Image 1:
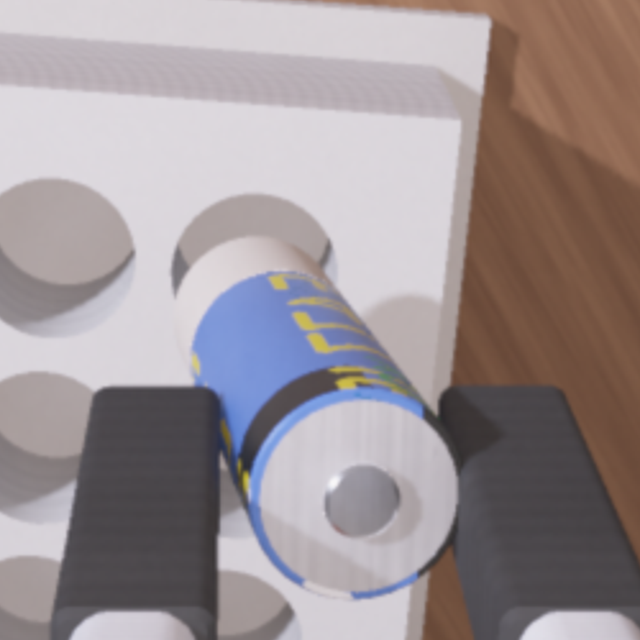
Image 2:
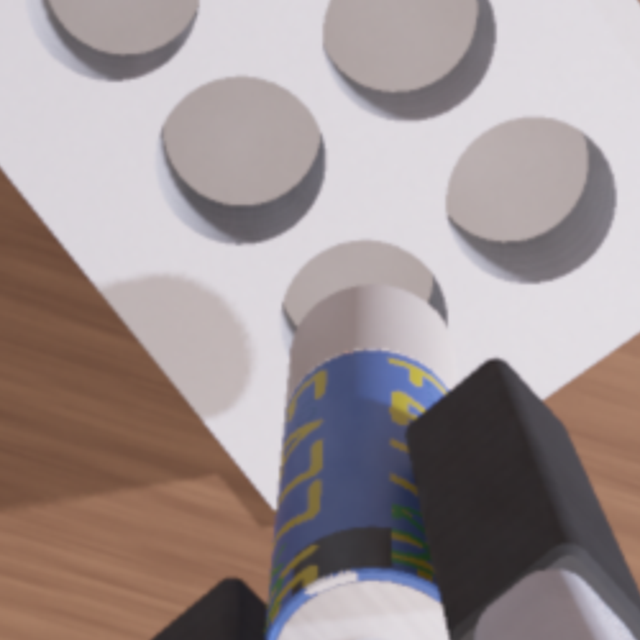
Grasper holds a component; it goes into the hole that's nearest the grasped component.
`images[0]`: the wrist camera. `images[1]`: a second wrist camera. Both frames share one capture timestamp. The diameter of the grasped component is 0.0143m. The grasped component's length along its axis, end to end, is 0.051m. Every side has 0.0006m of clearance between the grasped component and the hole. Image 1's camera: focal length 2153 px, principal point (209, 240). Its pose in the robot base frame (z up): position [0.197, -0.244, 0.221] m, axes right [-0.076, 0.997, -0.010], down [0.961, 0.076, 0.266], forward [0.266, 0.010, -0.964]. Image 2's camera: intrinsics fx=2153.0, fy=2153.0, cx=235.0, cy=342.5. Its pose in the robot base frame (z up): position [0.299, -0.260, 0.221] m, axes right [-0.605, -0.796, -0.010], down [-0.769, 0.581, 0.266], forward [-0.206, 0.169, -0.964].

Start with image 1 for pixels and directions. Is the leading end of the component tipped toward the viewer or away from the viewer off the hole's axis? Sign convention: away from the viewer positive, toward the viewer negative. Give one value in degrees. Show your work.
Leading end at (254, 316)
50 mm back along its center line: (359, 497)
If it were straight, that would be at (262, 549)
The difference has a component of 46.0 px toward the viewer
At about 14.44 px/mm, that's 46.0 / 14.44 = 3.2 mm
Its tail end leans asin(3.2 / 50) = 4° that way, so its leading end points away from the viewer
Answer: 4

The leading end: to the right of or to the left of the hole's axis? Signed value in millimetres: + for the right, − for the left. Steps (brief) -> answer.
Leading end at (254, 316), hole at (254, 274)
Gap along the axis ≈ 13.0 mm
Pushed straight in, it lands at (253, 274)
Its miss has a component of 1.0 px to the left
Scale that way ≈ 10.8 px/mm
Offset = 1.0 / 10.8 = 0.1 mm
Answer: -0.1
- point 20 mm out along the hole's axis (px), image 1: (256, 341)
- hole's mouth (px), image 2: (363, 321)
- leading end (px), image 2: (371, 359)
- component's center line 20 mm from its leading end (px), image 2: (372, 462)
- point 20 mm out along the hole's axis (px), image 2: (375, 383)
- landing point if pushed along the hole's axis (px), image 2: (364, 321)

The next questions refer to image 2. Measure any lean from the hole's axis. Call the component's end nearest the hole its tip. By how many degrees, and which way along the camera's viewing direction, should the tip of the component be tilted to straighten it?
7° away from the camera

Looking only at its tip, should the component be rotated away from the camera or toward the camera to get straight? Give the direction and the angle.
Away from the camera, 7°
